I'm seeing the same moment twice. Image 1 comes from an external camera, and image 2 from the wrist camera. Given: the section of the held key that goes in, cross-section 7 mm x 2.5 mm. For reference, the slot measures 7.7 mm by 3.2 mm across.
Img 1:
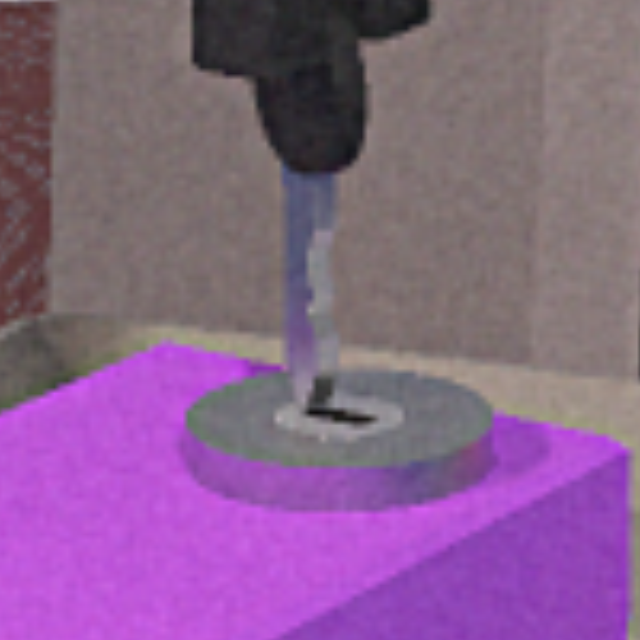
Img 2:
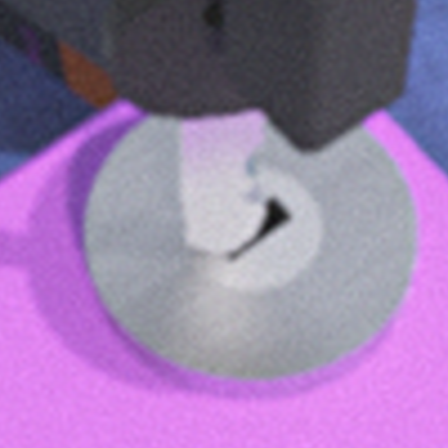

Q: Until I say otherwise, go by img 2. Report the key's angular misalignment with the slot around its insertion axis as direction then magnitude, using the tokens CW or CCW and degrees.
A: CW 27
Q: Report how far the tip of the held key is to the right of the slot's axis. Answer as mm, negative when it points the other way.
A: -2.7
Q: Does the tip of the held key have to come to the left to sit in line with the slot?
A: no
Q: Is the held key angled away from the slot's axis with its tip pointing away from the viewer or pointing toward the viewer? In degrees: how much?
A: 0 deg
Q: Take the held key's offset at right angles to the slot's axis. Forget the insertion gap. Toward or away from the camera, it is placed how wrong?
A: Too much toward the camera
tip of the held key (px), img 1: (313, 400)
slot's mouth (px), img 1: (339, 416)
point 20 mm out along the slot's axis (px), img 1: (337, 227)
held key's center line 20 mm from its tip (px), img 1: (310, 211)
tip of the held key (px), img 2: (223, 240)
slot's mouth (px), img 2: (252, 227)
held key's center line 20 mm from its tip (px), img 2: (223, 127)
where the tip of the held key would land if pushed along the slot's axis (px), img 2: (223, 246)
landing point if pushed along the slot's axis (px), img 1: (313, 410)
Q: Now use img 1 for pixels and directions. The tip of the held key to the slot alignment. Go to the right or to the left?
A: right
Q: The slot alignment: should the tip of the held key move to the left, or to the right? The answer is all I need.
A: right
